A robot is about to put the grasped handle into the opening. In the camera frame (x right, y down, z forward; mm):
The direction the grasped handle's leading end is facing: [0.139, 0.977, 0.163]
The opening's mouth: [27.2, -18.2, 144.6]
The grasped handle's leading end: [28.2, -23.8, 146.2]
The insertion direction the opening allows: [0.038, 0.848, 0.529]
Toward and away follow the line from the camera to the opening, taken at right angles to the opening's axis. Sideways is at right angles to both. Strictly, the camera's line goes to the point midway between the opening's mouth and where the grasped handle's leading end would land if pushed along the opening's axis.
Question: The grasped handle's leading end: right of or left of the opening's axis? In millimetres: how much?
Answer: right, 0.4 mm
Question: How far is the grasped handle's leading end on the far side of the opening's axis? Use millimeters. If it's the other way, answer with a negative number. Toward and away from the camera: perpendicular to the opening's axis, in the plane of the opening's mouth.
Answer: +4.4
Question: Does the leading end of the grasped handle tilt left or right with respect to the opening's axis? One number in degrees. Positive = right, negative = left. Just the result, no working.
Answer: +10
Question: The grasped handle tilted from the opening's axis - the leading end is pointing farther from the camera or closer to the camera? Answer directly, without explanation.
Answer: closer
